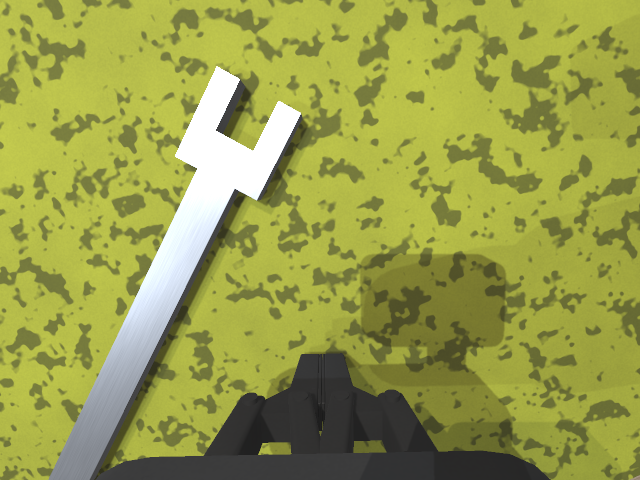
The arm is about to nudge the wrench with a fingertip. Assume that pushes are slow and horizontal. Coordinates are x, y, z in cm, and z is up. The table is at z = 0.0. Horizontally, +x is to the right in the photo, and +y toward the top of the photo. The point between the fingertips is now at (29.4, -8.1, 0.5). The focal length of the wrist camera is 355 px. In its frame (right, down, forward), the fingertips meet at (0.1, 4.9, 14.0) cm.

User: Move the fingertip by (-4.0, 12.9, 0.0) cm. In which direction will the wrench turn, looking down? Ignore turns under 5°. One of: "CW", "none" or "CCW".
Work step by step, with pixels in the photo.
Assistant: The push goes from (322, 364) to (206, 13).
In the photo, it goes mostly up.
The center of mass is at (166, 287).
The push's line passes right of the center of mass.
Pushing up, right of the center of mass, turns it counterclockwise.
Answer: CCW

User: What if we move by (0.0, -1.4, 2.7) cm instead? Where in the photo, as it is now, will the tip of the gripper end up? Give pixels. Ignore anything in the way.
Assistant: (321, 444)

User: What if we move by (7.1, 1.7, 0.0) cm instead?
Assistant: (507, 324)

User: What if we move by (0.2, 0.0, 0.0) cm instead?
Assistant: (328, 364)
